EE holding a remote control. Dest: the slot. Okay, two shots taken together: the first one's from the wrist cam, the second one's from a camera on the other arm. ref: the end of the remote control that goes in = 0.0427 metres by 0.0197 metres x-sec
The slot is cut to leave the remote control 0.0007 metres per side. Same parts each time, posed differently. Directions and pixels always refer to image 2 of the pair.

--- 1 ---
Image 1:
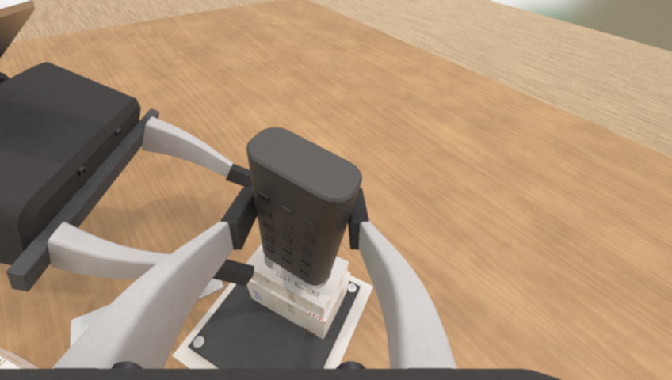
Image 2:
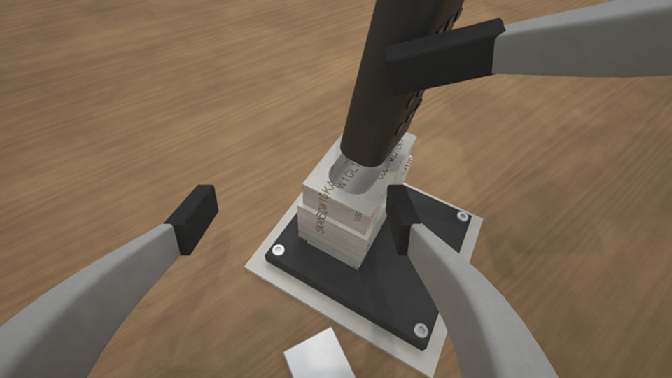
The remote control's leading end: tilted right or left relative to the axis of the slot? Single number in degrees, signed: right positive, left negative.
-5

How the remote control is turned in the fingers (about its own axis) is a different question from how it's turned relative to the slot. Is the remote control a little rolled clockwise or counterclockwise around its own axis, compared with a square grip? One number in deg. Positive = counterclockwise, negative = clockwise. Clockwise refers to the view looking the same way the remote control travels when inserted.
-30

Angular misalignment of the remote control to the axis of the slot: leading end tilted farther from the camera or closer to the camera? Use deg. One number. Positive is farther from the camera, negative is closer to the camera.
-5

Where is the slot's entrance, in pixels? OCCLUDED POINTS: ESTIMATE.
[363, 158]

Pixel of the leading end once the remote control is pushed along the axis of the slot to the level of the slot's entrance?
[370, 157]

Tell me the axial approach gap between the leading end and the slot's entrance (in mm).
13.7

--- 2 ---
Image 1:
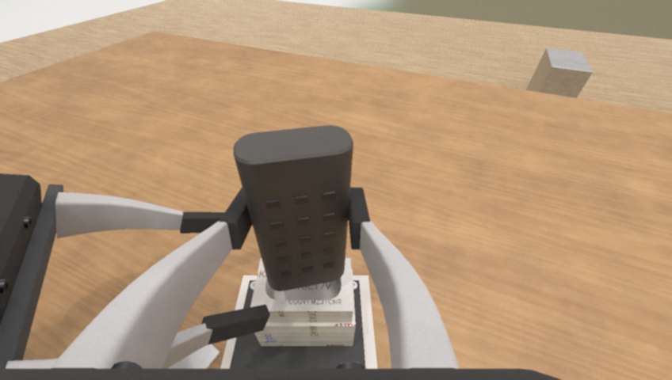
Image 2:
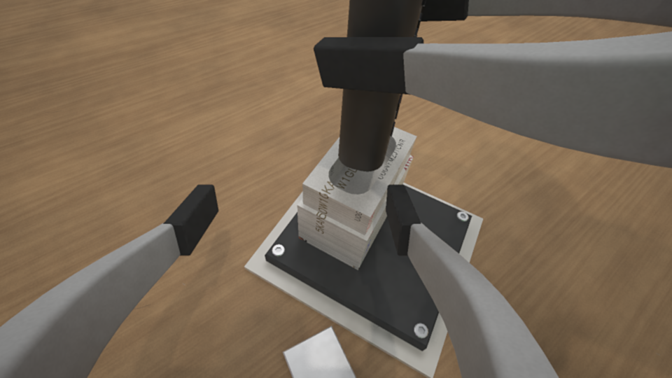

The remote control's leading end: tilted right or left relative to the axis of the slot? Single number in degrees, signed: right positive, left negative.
+2

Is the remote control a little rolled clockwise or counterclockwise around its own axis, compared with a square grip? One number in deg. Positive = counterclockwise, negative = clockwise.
+13

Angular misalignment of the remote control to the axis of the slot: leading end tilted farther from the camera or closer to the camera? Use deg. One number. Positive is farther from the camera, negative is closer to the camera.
-1

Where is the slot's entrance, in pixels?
[363, 158]

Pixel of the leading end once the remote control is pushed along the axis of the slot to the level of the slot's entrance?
[364, 154]

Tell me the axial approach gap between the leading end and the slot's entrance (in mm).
11.5

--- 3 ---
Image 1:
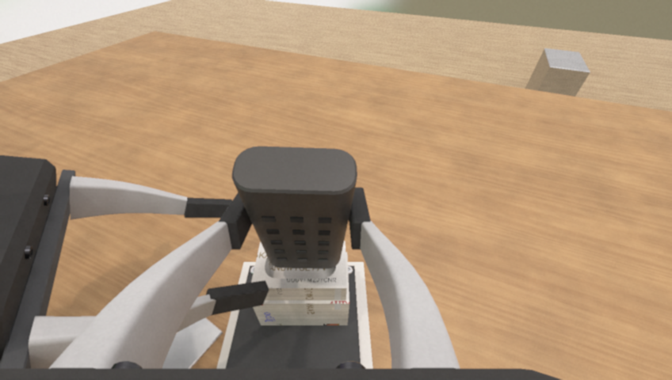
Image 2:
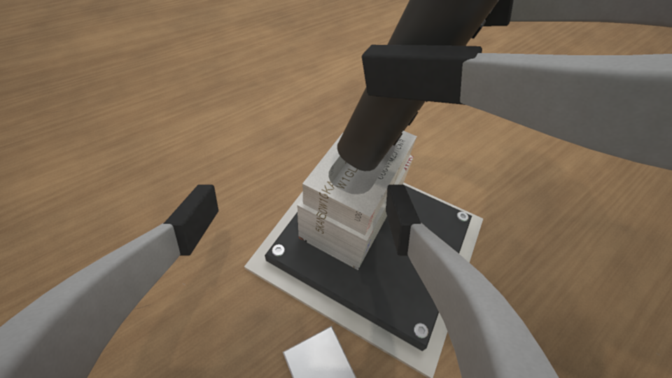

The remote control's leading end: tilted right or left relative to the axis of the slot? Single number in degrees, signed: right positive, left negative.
-14

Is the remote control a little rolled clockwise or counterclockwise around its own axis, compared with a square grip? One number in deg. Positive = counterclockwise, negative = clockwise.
0

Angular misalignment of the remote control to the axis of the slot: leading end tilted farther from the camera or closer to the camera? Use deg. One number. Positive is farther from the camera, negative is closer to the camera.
+2

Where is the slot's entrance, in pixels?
[363, 158]

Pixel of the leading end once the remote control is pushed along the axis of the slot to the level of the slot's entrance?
[366, 153]

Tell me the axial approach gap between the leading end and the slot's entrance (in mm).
11.4

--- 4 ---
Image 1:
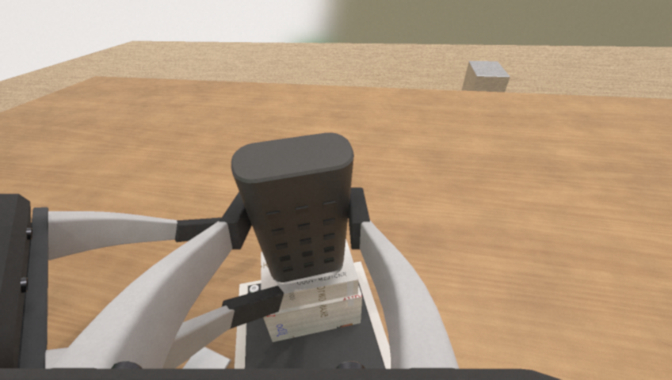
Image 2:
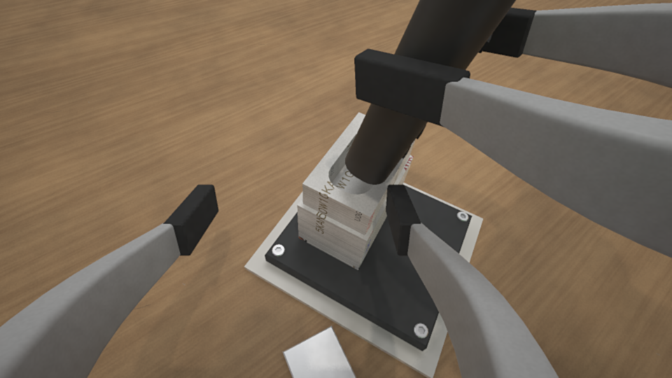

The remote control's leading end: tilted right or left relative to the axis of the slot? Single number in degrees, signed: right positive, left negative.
-11

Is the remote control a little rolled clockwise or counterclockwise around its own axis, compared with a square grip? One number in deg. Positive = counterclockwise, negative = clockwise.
+13

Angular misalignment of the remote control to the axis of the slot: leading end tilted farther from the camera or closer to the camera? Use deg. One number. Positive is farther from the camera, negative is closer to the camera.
+3

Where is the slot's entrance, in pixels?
[363, 158]

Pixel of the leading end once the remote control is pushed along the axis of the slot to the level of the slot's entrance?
[374, 162]

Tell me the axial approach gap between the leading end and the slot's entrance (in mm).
10.5

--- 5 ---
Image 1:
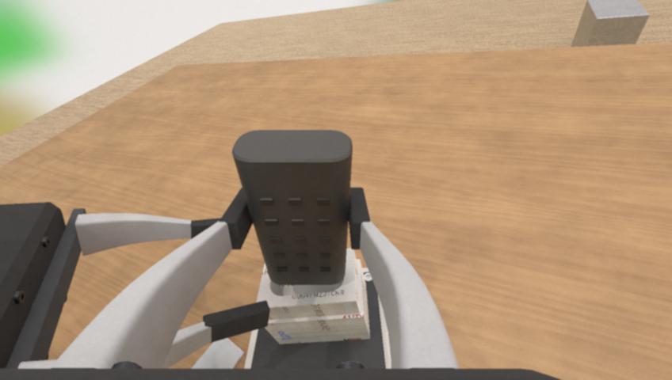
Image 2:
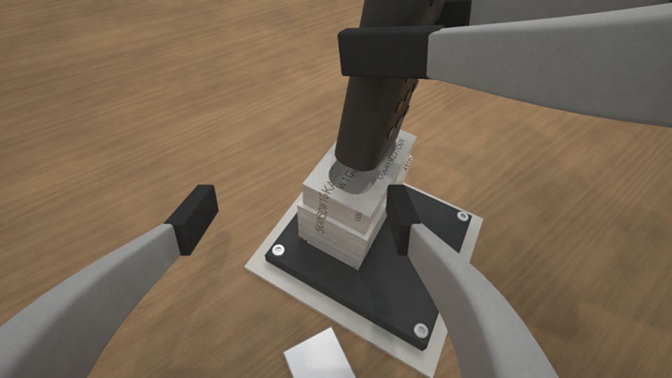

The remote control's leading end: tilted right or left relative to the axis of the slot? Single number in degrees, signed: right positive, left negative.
-3

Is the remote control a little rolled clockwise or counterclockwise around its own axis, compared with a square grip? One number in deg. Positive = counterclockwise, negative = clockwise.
0

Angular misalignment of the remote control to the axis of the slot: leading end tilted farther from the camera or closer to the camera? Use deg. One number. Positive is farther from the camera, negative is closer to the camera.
-11

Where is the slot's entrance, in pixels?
[363, 158]

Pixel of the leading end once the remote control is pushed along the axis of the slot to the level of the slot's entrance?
[365, 154]

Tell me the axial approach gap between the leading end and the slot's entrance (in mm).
7.2
